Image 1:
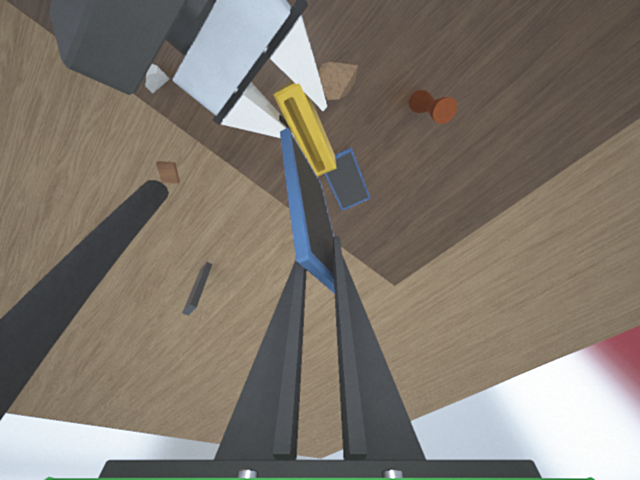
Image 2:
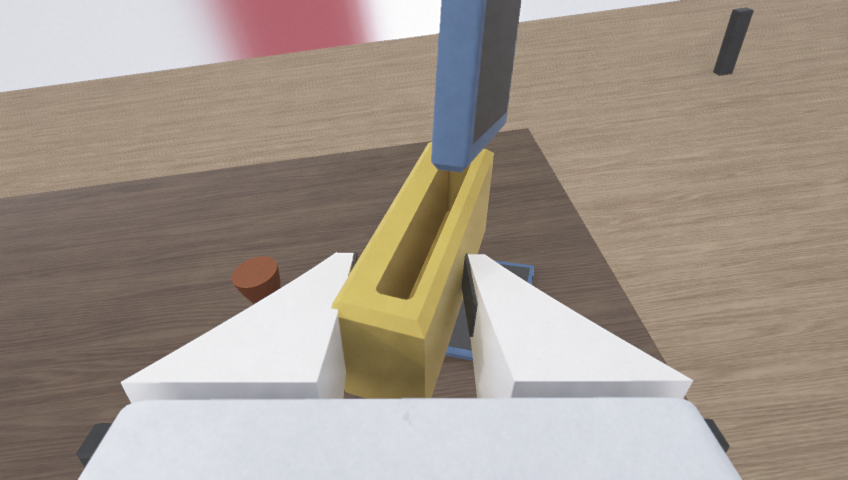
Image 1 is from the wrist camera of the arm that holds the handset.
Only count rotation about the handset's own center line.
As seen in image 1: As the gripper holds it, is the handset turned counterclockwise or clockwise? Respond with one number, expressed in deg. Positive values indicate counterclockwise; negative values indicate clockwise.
23
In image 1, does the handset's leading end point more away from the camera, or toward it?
away
